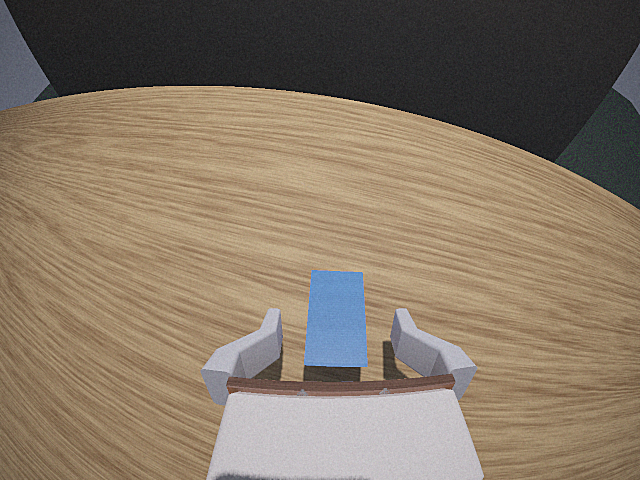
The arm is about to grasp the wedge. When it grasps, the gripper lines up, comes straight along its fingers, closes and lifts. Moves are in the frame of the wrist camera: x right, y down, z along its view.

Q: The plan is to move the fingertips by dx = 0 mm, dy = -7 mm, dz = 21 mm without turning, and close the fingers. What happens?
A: It's held firmly, and lifts cleanly.

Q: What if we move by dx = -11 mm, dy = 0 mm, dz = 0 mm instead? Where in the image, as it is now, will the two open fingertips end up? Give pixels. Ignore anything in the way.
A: (262, 323) and (374, 324)

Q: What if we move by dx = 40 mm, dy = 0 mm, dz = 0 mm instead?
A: (350, 324) and (453, 319)
